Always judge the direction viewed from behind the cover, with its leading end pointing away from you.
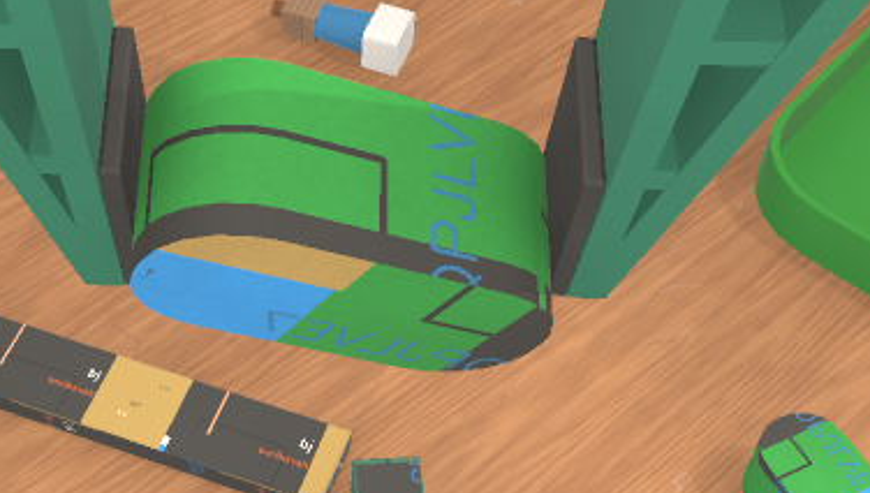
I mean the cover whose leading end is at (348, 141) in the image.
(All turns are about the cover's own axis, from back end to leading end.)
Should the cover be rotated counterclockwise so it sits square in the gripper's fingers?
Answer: yes
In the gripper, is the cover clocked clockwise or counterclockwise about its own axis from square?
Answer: clockwise
